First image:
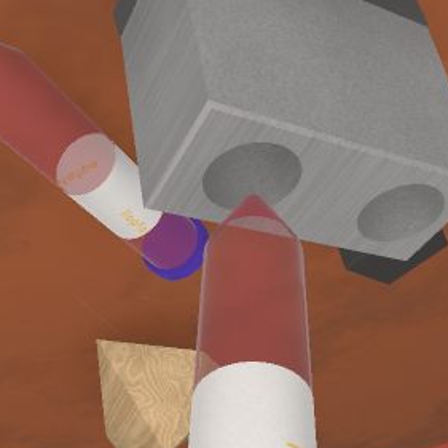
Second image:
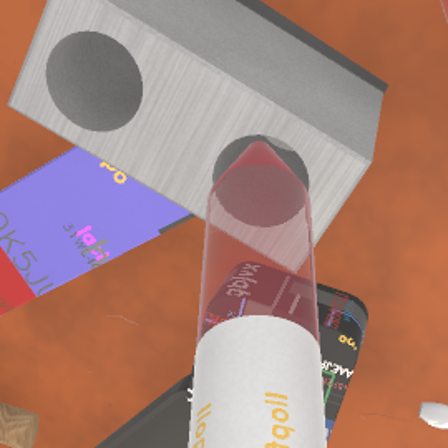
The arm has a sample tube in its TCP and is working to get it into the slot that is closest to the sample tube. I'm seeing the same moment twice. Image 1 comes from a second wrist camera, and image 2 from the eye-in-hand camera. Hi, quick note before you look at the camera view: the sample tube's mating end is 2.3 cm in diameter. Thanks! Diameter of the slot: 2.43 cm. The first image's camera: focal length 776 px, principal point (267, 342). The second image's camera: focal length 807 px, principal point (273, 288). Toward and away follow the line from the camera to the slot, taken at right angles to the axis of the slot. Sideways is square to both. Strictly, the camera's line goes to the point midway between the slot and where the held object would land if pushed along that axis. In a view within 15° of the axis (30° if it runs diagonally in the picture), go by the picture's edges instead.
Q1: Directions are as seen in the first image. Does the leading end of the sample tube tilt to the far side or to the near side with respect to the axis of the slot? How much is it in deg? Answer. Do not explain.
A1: Far side, 17 deg

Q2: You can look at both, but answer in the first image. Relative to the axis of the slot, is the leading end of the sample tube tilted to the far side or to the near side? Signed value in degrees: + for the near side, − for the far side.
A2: -17

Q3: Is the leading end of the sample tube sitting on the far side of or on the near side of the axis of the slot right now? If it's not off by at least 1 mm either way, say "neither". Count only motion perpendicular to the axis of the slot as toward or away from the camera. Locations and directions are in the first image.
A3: Far side

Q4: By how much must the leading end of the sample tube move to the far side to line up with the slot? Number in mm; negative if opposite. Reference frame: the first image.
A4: -8

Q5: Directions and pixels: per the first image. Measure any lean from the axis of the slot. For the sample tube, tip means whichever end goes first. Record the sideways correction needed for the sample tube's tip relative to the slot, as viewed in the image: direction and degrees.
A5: Left, 7°
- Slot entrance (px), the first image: (252, 178)
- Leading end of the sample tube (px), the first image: (253, 204)
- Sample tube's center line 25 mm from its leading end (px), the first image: (253, 269)
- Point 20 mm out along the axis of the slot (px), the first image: (267, 245)
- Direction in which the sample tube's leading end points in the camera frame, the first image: [-0.01, -0.71, 0.70]
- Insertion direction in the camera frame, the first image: [-0.18, -0.86, 0.47]
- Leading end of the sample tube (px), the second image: (259, 151)
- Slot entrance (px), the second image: (260, 182)
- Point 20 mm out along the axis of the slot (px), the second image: (244, 214)
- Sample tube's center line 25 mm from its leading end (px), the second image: (258, 218)
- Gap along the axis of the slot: 1 mm
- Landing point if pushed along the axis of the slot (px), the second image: (260, 149)
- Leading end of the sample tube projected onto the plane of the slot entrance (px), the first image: (253, 200)
